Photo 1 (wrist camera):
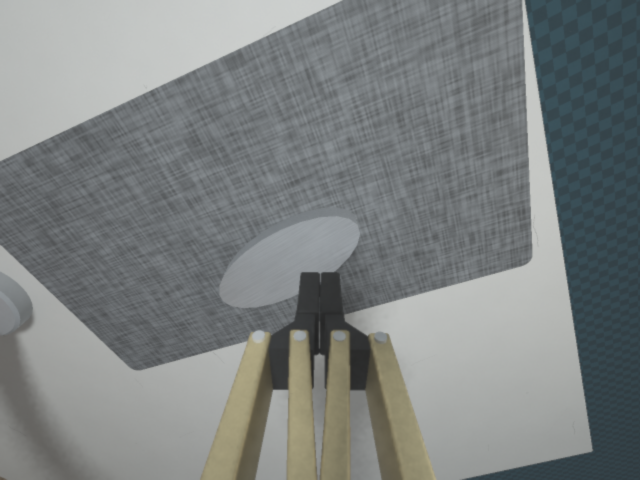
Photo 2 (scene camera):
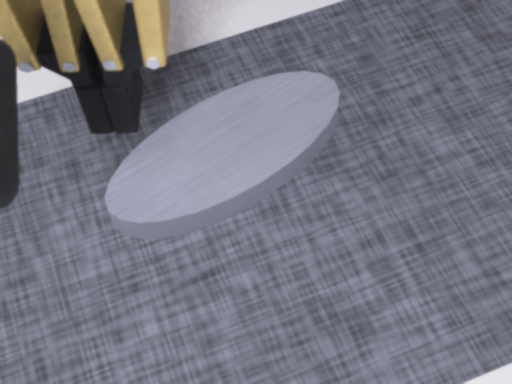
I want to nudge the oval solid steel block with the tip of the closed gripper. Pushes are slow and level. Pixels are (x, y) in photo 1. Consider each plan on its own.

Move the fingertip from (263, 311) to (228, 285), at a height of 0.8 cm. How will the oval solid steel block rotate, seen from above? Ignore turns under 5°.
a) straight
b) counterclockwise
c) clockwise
c

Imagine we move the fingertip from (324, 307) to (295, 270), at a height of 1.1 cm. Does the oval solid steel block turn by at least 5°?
No.

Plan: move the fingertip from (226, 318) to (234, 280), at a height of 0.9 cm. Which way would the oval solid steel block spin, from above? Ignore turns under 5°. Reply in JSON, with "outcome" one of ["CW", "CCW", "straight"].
{"outcome": "CW"}

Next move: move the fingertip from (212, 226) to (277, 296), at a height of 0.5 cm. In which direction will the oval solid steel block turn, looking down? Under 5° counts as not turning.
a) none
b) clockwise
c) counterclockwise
c

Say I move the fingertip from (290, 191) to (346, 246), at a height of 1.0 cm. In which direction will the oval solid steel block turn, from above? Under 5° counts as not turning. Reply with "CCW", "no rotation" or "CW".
CW

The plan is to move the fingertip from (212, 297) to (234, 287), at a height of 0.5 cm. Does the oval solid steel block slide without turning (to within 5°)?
Yes.

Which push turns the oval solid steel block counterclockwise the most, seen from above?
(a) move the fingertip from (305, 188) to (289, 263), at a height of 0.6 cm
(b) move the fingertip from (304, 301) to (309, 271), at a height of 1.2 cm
(b)
